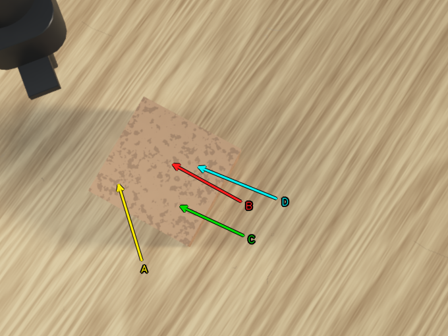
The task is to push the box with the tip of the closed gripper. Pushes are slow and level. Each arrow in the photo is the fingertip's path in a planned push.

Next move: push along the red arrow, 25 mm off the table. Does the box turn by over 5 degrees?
Yes.
